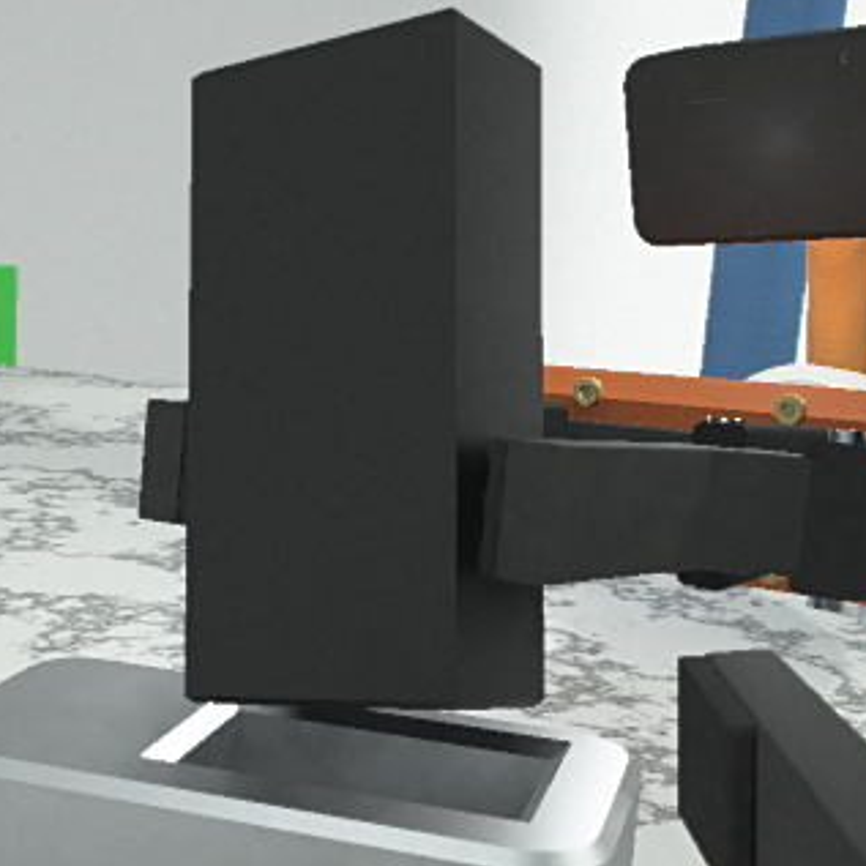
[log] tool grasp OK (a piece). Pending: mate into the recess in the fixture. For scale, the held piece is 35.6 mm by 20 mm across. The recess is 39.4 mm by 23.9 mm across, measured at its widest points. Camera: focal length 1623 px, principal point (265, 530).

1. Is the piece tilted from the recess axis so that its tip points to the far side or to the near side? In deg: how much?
Near side, 16°

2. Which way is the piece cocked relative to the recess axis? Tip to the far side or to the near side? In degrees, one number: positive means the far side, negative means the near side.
-16

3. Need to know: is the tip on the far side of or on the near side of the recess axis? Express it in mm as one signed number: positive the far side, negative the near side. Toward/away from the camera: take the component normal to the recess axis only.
-1.0

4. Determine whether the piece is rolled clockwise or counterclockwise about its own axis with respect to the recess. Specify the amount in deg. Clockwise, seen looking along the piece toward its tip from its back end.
Clockwise, 17°

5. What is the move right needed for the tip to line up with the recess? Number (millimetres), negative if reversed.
+0.5

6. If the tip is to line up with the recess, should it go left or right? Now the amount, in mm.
Right, 0.5 mm

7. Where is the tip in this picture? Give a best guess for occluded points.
(362, 705)

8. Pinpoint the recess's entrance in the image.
(363, 748)

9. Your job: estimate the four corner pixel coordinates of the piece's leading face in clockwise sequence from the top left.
(194, 703), (286, 701), (534, 707), (453, 711)

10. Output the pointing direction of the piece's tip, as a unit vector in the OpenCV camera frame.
[-0.01, 1.00, -0.08]

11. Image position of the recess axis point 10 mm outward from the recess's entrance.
(369, 664)

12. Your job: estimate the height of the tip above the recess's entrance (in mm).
5.4 mm

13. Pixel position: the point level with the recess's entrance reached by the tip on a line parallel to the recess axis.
(359, 751)
